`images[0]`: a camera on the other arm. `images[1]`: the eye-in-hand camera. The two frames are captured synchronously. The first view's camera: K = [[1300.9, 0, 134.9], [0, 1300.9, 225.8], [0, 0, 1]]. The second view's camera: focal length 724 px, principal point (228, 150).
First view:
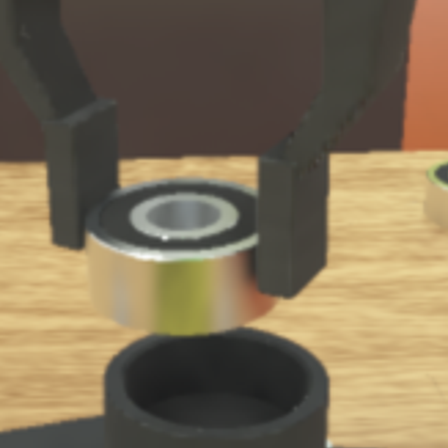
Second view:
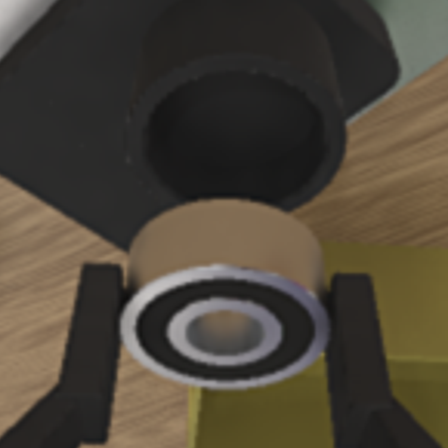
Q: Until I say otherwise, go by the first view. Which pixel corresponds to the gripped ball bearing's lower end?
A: (185, 287)
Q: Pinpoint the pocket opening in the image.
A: (216, 376)
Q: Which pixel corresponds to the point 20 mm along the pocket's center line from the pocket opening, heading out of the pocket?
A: (217, 296)
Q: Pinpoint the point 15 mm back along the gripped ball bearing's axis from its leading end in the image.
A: (183, 221)
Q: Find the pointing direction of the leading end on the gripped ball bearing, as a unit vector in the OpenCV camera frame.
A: [0.04, 0.91, 0.41]
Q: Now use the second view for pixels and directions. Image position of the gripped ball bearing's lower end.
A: (226, 267)
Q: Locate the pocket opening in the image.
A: (236, 148)
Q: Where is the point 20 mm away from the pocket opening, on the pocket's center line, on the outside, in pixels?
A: (237, 210)
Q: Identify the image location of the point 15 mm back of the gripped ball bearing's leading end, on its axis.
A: (225, 327)
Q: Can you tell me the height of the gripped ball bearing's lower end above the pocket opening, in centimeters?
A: 2.6 cm
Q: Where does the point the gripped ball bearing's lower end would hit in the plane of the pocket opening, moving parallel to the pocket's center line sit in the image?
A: (225, 182)
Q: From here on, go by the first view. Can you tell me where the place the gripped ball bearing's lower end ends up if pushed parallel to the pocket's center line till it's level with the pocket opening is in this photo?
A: (185, 396)
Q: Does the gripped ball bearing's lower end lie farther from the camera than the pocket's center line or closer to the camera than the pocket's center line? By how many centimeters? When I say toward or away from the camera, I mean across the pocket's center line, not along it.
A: closer, 0.9 cm
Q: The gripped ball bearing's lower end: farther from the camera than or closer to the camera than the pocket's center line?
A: closer
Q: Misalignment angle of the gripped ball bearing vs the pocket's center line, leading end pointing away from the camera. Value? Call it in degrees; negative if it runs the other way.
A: 1
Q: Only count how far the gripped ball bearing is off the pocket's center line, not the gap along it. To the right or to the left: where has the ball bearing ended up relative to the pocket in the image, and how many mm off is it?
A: To the left, 7 mm
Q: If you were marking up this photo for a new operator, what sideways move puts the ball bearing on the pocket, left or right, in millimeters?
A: Right, 7 mm
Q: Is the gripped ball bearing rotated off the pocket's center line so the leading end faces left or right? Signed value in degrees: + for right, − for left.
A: 1
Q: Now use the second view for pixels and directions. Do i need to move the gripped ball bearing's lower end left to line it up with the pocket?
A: no
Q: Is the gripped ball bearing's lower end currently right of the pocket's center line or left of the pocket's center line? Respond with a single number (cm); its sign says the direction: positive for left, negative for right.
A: 0.3
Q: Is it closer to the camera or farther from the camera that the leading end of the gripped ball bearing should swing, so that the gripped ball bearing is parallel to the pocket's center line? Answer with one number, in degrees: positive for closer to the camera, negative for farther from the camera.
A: -1
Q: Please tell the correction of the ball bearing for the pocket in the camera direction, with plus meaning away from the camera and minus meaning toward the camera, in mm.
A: -11 mm
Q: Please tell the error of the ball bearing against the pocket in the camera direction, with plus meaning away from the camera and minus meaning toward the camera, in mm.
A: +11 mm
